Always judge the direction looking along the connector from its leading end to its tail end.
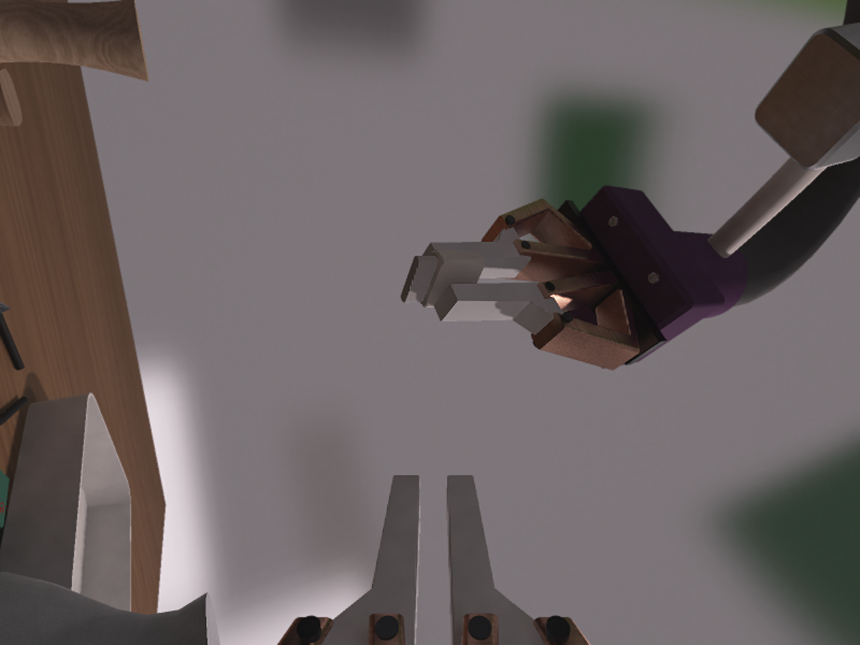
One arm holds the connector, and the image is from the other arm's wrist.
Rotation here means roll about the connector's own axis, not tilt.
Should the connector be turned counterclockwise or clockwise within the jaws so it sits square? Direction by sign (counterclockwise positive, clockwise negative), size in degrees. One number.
-15.4
